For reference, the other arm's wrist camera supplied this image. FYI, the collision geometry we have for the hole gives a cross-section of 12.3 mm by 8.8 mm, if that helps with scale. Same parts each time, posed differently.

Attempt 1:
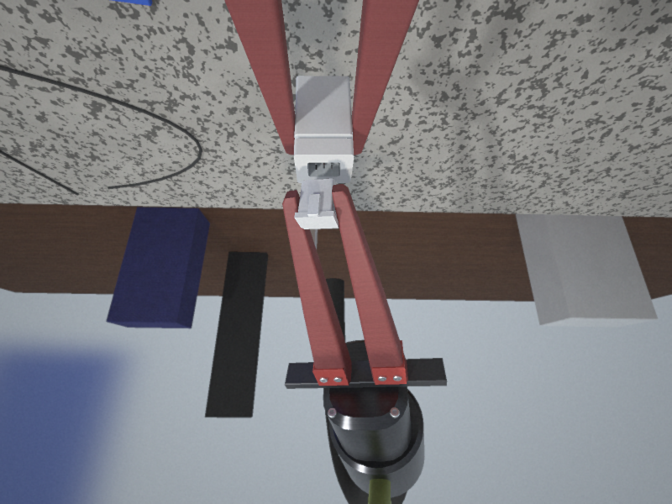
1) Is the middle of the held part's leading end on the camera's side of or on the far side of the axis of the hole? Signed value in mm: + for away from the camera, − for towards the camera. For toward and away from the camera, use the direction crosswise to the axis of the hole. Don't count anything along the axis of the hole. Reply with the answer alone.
-1

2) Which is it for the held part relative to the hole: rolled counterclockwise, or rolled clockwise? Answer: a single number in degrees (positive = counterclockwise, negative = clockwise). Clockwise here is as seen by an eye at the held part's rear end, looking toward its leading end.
+13

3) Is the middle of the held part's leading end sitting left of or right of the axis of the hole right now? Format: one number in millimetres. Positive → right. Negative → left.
-1

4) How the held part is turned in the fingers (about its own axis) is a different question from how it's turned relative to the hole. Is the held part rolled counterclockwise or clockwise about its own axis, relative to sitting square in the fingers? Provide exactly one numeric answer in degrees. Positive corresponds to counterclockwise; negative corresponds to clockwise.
0

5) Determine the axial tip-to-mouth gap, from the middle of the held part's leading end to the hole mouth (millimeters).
8 mm

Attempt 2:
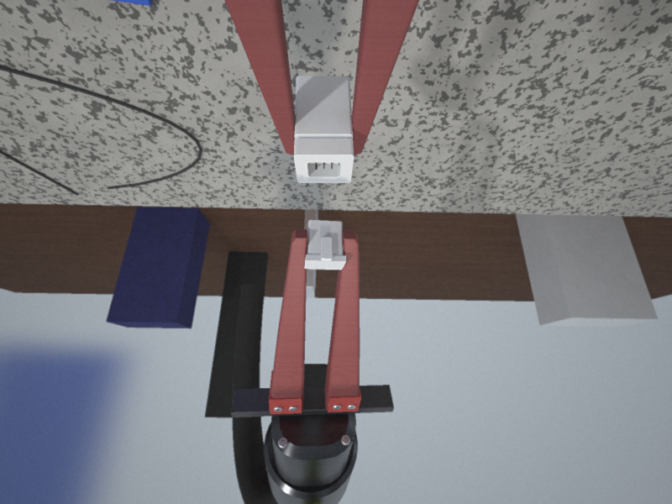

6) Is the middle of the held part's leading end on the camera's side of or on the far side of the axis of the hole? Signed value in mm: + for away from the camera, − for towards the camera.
+3

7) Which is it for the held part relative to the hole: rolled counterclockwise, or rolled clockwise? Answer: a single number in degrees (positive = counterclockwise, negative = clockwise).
-7

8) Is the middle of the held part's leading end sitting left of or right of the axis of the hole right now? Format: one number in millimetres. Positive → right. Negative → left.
0

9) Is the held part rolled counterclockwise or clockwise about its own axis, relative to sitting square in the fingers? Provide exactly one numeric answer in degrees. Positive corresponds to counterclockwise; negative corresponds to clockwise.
-3

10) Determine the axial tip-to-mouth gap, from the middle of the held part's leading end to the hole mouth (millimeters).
22 mm

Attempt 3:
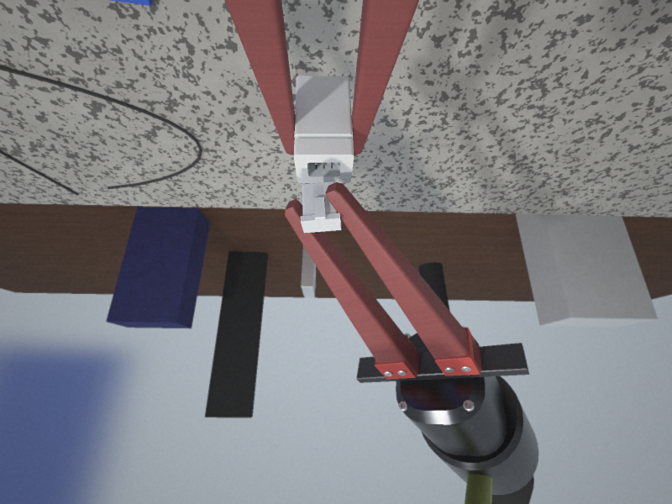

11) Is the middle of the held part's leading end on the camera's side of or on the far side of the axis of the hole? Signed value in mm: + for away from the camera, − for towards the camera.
+1

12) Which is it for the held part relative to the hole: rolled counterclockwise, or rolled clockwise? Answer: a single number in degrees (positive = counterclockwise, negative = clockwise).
+4

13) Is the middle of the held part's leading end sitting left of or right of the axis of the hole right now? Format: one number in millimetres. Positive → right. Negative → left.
-2

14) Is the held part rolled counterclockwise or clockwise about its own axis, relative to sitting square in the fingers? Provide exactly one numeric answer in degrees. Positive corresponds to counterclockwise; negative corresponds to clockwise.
-31

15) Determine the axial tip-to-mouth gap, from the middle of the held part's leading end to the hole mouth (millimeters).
8 mm

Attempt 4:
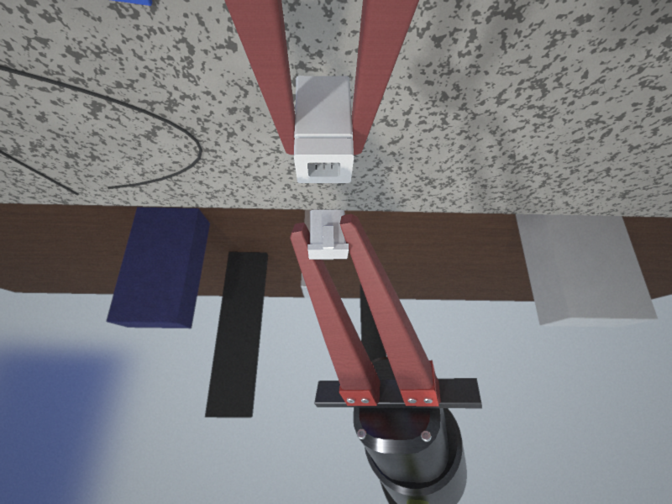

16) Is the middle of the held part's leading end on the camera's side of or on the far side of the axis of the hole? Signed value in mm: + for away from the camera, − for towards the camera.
+1

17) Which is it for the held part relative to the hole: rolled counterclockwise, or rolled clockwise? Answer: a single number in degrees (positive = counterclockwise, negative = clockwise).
0

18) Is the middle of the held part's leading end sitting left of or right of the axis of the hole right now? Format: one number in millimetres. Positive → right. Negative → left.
+1

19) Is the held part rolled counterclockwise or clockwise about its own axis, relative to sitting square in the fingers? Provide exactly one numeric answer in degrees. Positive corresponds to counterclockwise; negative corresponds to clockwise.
-21

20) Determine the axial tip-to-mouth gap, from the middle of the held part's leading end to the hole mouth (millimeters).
18 mm

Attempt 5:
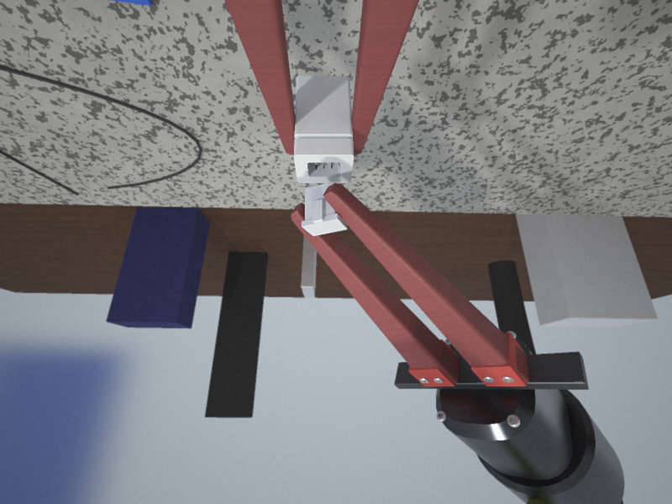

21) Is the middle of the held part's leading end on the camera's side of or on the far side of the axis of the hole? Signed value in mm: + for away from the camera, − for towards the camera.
0

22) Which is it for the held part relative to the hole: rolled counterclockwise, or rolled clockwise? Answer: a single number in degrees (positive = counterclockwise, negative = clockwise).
+25

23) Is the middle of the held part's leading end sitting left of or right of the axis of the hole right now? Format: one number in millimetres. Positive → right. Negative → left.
0

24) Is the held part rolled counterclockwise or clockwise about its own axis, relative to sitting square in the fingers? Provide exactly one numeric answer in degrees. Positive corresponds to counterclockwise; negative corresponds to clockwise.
-22

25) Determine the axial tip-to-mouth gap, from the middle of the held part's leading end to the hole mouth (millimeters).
9 mm
